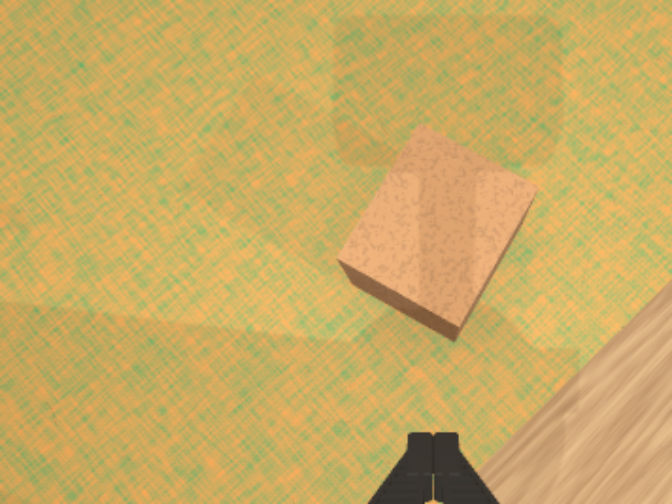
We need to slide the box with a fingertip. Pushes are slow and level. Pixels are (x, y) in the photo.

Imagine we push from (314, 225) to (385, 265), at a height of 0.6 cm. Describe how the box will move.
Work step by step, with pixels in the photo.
In the photo, it goes mostly right.
The center of mass is at (438, 239). Projected to the push's height, it's at (437, 251).
The push's line passes below the center of mass.
Pushing right, below the center of mass, turns it counterclockwise.
Answer: It slides, and turns counterclockwise by about 35° (seen from above).
